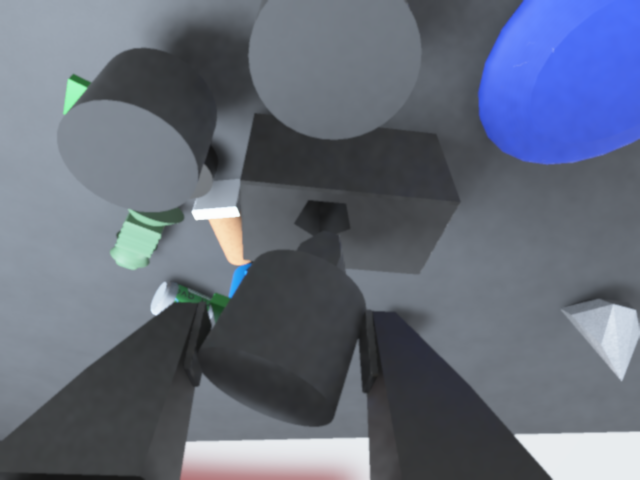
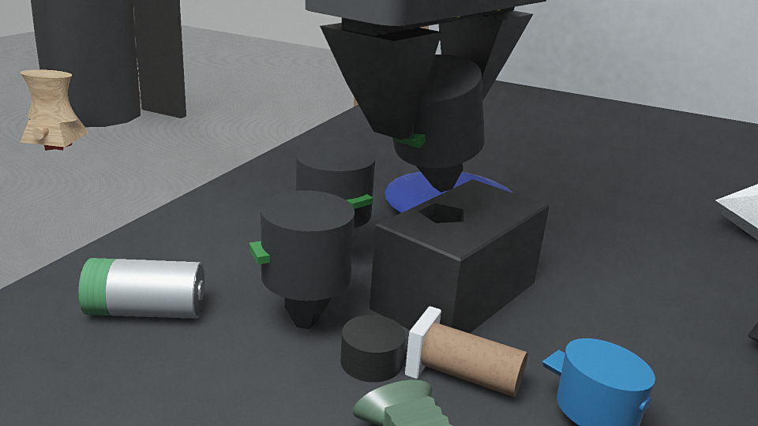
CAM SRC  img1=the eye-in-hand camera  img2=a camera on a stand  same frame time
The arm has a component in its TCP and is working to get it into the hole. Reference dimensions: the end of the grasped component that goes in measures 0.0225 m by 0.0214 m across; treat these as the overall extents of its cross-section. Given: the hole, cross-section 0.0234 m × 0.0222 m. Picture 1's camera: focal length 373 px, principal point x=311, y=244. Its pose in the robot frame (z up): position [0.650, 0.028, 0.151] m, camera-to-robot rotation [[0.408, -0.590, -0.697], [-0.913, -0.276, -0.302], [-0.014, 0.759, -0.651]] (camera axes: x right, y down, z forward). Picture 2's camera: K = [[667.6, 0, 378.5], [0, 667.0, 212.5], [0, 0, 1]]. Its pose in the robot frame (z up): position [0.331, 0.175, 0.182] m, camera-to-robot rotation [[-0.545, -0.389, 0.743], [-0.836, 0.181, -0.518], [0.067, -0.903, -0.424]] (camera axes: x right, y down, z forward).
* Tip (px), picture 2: x=443, y=186
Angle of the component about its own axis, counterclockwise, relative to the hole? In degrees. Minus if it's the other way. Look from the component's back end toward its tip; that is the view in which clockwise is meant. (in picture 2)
3
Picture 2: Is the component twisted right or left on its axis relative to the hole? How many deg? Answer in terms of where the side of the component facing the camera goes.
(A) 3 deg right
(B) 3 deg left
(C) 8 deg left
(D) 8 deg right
A
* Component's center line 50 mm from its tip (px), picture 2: x=434, y=95
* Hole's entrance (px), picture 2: x=443, y=213
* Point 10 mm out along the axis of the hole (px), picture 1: x=323, y=238
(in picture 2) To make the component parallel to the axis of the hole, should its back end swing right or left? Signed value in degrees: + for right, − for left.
10
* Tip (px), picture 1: x=330, y=240
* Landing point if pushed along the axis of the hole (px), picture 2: x=440, y=210
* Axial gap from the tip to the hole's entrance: 13.0 mm
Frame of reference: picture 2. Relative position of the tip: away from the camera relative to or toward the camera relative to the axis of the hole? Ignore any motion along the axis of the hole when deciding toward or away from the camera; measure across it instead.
Away
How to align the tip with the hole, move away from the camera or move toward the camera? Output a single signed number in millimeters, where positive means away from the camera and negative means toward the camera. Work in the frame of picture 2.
-3.1
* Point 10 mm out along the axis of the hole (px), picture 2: x=445, y=194
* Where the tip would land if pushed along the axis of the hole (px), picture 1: x=329, y=215
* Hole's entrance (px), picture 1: x=323, y=219
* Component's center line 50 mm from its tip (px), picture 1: x=276, y=360
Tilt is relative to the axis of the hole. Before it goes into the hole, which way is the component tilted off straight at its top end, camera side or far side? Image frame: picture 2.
Camera side
